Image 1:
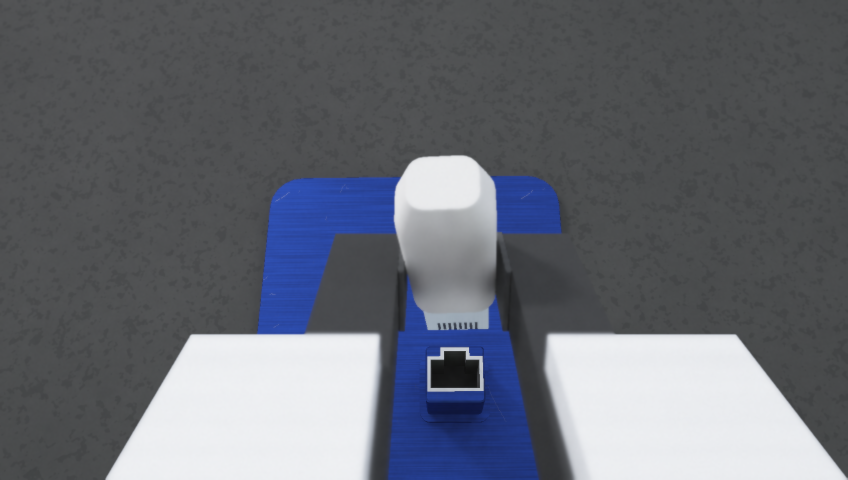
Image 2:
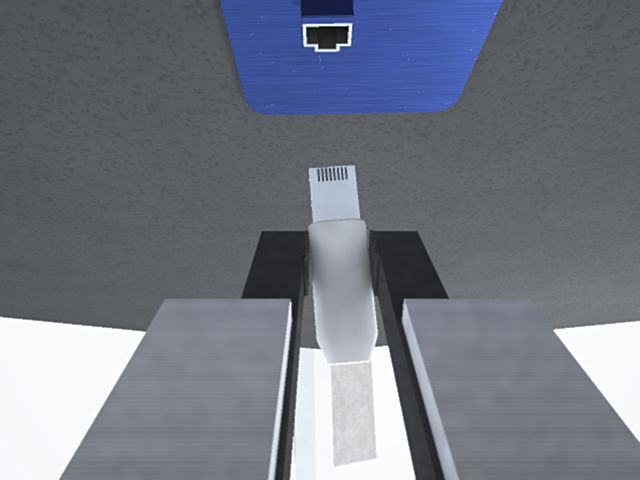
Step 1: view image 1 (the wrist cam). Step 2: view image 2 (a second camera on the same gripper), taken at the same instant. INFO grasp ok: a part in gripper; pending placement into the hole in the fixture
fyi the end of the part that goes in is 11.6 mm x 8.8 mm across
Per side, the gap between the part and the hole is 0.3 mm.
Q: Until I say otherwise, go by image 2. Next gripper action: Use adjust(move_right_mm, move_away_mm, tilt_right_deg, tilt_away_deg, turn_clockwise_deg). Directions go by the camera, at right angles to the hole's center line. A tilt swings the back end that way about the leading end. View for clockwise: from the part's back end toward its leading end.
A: adjust(0.0, -1.3, -3, -3, 0)
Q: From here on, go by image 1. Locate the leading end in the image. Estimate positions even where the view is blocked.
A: (457, 313)
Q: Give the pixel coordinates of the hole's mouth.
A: (455, 373)
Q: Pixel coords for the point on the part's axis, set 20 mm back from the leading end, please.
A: (452, 271)
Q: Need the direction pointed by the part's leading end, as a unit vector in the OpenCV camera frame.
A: [0.08, 0.45, 0.89]
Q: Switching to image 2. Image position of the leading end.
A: (331, 171)
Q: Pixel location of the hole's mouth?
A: (327, 35)
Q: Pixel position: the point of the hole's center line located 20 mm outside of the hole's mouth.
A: (329, 94)
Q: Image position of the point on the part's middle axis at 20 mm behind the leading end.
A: (338, 245)
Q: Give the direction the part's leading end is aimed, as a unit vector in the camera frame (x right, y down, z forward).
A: [-0.08, -0.96, 0.28]
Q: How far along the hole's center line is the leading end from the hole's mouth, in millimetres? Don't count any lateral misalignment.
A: 43 mm
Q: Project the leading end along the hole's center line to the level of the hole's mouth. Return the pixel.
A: (327, 38)
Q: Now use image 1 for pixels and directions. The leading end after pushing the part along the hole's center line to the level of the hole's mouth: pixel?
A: (455, 368)
